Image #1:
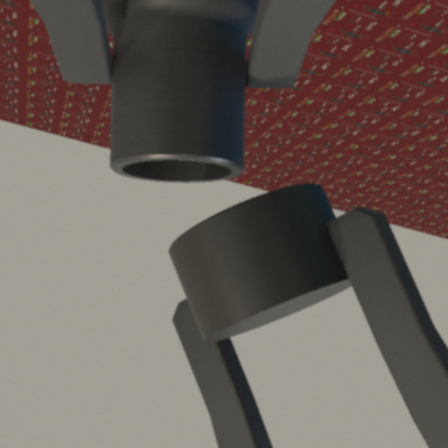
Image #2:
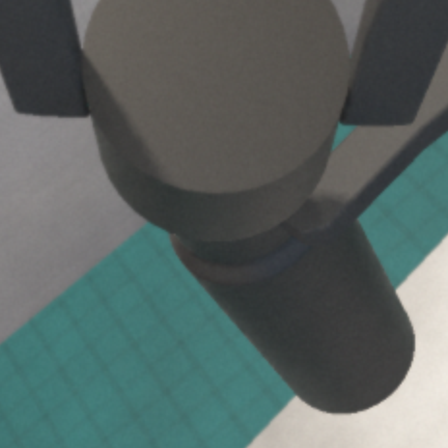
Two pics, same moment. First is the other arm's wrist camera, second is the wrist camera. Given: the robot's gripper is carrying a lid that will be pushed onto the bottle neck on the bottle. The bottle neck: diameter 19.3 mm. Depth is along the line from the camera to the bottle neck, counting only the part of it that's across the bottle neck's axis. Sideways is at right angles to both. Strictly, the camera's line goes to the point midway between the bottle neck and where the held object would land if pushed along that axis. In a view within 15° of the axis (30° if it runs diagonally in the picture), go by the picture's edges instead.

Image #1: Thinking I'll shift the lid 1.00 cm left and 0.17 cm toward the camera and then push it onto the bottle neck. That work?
Not yet. Swing the lid's back end 23° left and 6° away from the camera, pivoting on its leading end. Then make that move, and slide it straight on.
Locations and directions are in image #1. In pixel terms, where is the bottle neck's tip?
(176, 171)
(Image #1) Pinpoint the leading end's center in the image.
(245, 220)
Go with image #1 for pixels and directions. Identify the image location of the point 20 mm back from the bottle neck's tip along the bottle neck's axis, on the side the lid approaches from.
(174, 310)
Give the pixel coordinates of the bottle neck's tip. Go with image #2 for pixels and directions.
(183, 109)
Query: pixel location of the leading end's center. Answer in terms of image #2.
(214, 127)
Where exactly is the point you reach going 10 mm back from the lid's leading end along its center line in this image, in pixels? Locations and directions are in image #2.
(215, 84)
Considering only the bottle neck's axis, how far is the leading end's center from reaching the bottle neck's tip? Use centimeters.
0.67 cm
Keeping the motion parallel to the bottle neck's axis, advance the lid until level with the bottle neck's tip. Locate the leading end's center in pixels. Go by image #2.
(236, 161)
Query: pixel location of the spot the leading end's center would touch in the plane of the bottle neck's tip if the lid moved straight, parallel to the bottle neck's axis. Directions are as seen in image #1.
(245, 174)
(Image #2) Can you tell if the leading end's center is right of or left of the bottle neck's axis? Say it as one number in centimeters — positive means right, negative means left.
0.16
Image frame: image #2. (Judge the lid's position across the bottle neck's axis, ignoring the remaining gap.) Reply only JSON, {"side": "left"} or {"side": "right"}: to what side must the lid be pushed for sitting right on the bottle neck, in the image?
{"side": "left"}
